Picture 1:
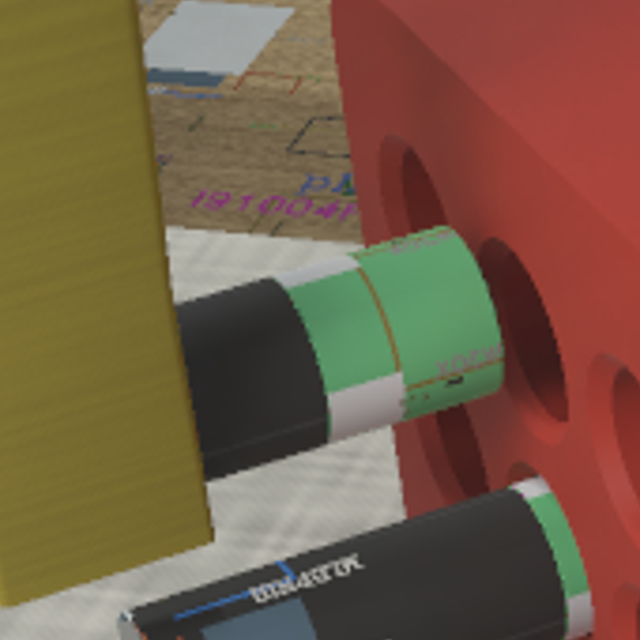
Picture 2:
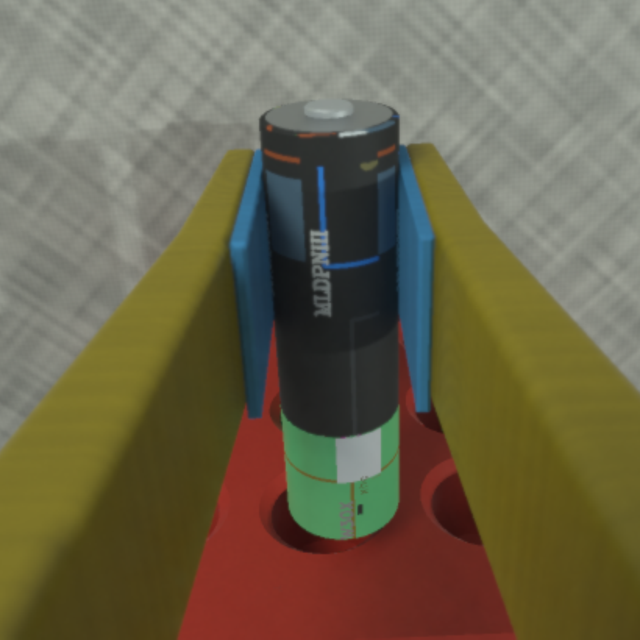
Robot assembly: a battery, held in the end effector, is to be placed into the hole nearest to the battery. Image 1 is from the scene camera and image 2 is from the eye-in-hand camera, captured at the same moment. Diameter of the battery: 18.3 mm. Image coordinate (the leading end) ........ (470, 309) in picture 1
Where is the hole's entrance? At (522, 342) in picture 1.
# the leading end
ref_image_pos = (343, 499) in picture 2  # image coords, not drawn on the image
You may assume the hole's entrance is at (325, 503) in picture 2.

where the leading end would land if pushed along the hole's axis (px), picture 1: (505, 298)
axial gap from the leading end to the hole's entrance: 0.0041 m
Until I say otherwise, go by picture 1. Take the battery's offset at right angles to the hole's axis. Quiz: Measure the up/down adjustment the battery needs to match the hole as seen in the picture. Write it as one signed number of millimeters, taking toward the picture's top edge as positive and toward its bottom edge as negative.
-4.9 mm
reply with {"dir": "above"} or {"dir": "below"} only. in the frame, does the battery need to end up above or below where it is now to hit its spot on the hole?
{"dir": "below"}
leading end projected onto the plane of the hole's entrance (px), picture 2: (344, 518)
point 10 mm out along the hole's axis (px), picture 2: (323, 457)
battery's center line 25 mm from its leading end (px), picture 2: (338, 373)
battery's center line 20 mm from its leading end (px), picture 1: (294, 362)
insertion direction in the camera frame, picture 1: [0.87, -0.33, 0.35]
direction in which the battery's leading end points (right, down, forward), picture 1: [0.87, -0.33, 0.35]
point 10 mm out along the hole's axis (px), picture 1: (435, 368)
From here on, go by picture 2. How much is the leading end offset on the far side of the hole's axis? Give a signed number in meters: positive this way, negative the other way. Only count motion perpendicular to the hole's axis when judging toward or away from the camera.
-0.0039
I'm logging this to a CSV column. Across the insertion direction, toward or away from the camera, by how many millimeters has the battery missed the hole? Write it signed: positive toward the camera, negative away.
3.9
